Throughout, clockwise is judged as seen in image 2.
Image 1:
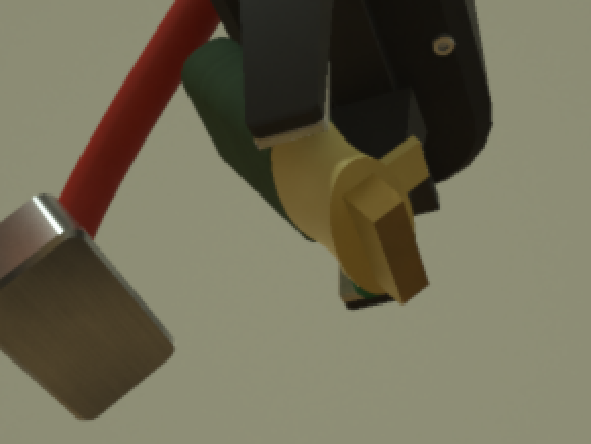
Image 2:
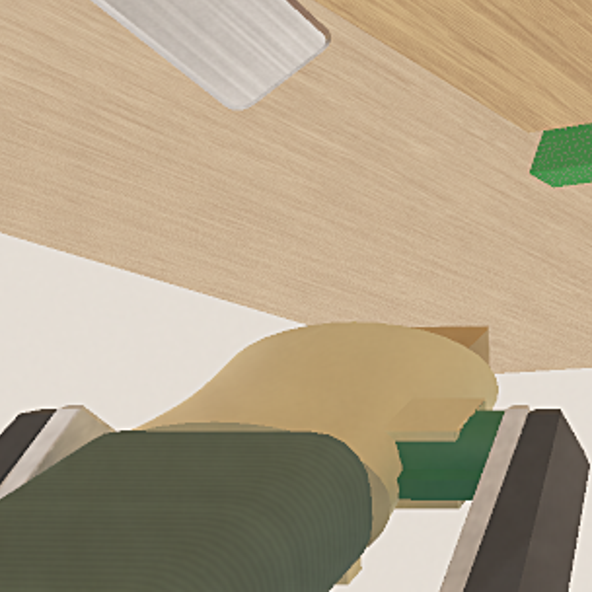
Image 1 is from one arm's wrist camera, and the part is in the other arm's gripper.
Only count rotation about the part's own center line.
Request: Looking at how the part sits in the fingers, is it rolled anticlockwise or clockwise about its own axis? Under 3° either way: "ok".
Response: ok
